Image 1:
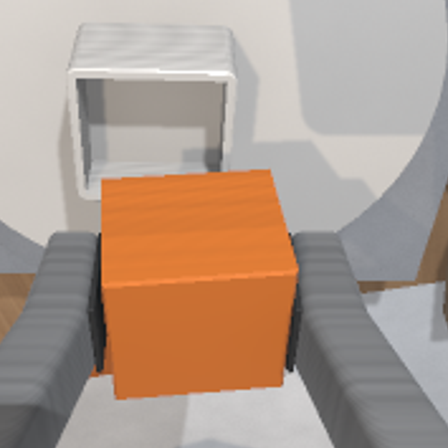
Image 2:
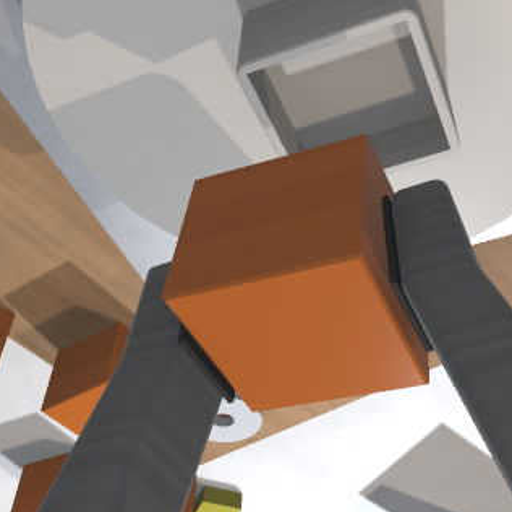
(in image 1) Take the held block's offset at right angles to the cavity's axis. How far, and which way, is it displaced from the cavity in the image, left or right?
8 mm right
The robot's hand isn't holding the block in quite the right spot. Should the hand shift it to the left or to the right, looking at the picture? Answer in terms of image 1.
It should shift it to the left.
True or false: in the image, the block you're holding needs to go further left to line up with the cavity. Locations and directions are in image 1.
True
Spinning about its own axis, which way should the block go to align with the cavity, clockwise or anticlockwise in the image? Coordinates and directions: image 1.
It should go clockwise.
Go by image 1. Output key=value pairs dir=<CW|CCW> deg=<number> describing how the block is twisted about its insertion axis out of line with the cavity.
dir=CCW deg=2
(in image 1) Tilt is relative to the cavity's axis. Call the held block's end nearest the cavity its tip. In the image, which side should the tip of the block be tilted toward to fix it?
Right
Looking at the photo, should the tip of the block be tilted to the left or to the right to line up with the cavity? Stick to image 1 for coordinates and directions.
To the right.
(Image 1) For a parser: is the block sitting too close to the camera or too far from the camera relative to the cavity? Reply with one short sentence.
It is too far from the camera.
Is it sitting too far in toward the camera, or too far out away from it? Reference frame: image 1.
Too far out away from it
